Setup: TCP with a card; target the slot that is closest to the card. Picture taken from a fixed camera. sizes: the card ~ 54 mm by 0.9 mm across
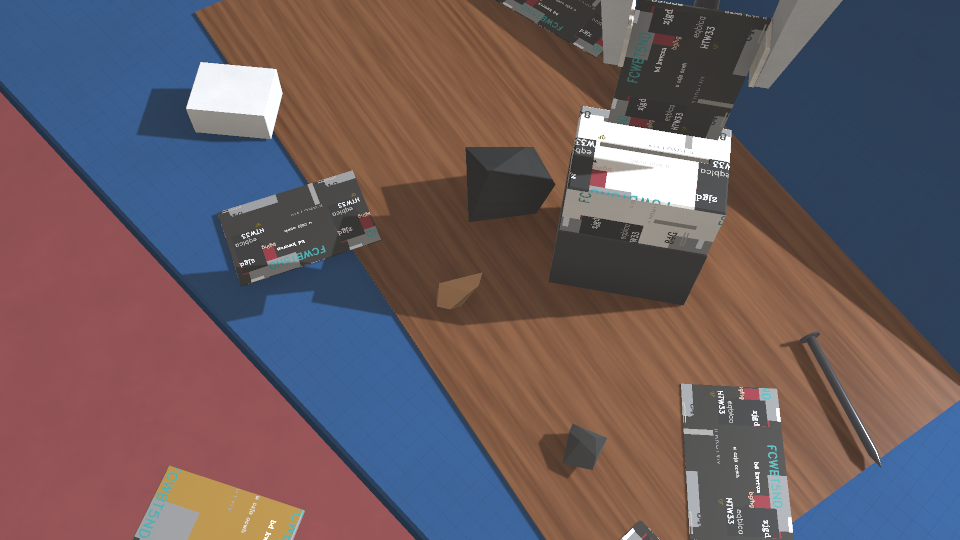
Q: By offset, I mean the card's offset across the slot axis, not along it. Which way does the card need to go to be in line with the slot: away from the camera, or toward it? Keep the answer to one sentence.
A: It needs to go away from the camera.

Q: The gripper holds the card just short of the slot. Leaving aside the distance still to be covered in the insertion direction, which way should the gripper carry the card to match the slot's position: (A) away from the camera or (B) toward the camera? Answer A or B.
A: A

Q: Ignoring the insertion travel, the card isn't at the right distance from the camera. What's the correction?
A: Move it farther from the camera.

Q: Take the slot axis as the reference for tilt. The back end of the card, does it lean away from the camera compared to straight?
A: No

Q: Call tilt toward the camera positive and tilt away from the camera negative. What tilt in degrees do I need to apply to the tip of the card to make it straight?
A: +2°
